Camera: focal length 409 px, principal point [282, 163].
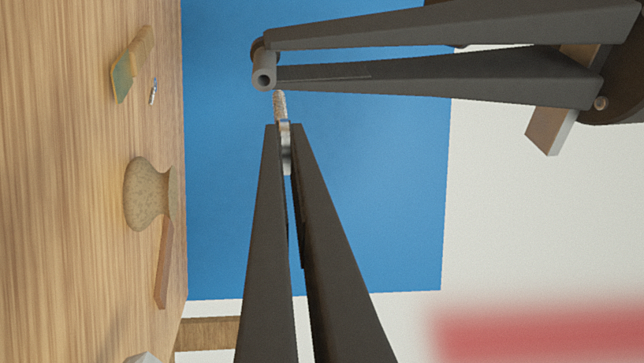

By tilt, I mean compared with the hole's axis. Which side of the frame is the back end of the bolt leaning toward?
Right
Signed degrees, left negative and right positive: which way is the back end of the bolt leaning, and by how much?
+2°
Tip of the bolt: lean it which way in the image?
Right
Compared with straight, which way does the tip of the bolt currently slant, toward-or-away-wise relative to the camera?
Away from the camera
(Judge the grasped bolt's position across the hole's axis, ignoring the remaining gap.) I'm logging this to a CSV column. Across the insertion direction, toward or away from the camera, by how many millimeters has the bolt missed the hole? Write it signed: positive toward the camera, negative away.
-3.3
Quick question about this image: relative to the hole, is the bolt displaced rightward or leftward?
It's displaced rightward.
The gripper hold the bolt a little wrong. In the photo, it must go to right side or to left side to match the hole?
Left side
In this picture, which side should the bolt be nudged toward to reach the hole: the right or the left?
It should be nudged toward the left.
